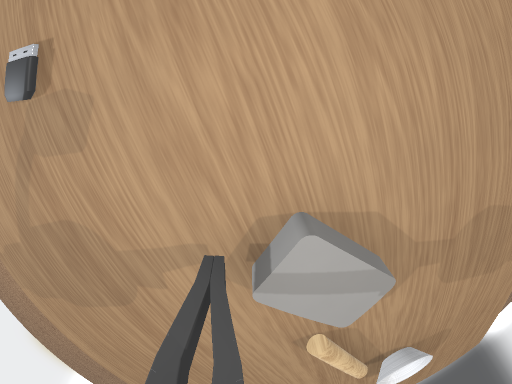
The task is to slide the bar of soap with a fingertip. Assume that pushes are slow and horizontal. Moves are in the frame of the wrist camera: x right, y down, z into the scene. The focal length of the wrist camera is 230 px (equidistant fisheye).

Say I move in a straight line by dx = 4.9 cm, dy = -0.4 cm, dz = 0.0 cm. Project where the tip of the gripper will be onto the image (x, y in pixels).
(297, 258)

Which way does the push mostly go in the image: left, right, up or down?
right

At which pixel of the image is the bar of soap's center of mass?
(326, 278)

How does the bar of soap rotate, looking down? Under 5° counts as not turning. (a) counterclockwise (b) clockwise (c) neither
b
